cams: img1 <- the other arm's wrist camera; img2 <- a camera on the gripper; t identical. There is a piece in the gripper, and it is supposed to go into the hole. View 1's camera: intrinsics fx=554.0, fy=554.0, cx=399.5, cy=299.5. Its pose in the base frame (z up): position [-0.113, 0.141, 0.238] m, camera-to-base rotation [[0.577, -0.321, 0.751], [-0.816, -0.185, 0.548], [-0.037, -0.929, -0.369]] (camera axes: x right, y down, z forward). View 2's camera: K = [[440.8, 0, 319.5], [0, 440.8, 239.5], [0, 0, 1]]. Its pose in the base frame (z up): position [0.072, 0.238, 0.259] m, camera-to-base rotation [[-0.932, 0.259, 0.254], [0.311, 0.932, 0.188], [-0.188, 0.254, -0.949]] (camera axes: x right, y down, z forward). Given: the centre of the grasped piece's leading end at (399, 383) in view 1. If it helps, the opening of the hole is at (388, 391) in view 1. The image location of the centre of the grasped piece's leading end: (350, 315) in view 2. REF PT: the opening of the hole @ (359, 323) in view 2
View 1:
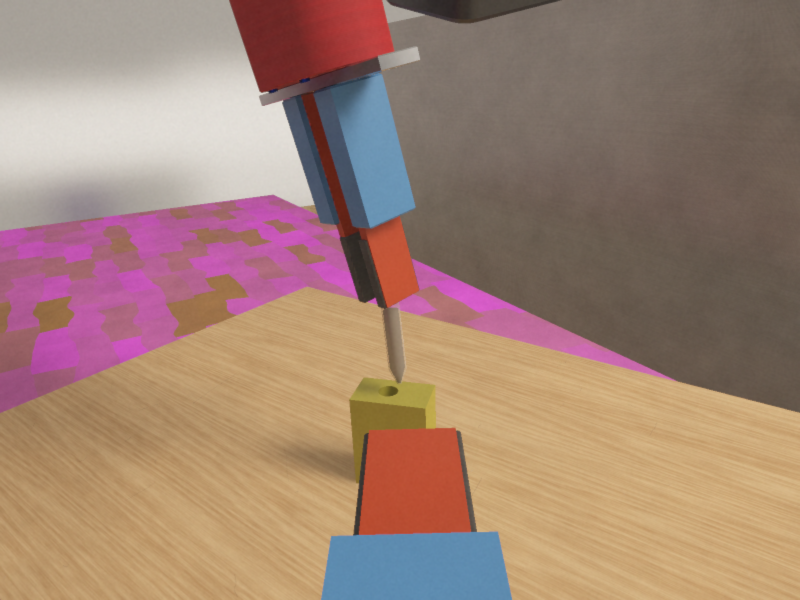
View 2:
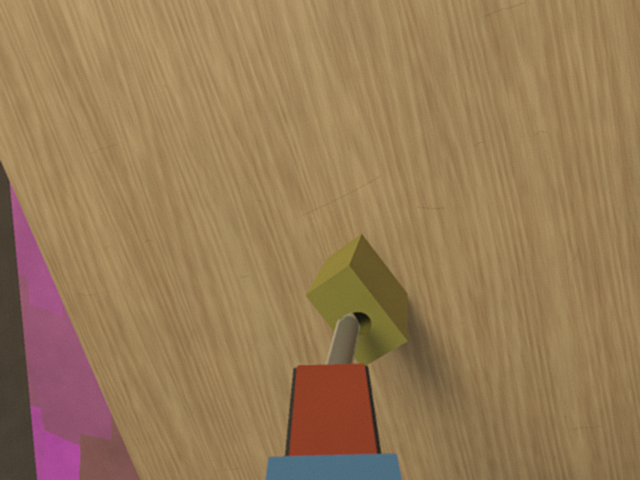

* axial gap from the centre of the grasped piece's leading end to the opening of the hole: 7.5 mm
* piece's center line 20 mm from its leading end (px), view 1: (395, 352)
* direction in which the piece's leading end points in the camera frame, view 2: [0.18, -0.37, 0.91]
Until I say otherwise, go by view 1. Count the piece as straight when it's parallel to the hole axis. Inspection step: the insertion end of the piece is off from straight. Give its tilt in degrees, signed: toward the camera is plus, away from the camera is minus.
6°
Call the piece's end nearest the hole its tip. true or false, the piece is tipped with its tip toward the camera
true
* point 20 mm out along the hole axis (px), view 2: (354, 342)
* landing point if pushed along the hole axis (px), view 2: (352, 308)
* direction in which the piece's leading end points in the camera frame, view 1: [0.11, 0.96, 0.27]
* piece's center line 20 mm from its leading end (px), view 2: (345, 339)
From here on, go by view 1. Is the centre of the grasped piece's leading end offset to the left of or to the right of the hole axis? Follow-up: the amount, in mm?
6.9 mm right
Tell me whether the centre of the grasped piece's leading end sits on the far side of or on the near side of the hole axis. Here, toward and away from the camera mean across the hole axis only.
near side
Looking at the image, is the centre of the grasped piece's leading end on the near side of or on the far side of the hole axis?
near side
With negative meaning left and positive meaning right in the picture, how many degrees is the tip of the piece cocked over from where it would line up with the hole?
4°
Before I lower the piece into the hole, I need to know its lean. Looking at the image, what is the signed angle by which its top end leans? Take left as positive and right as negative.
4°
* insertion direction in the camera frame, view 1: [0.04, 0.93, 0.37]
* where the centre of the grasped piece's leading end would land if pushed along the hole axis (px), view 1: (399, 394)
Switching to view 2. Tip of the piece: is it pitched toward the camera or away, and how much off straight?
Toward, 7°
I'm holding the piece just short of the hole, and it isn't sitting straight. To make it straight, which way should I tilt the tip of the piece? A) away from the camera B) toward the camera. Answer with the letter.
A
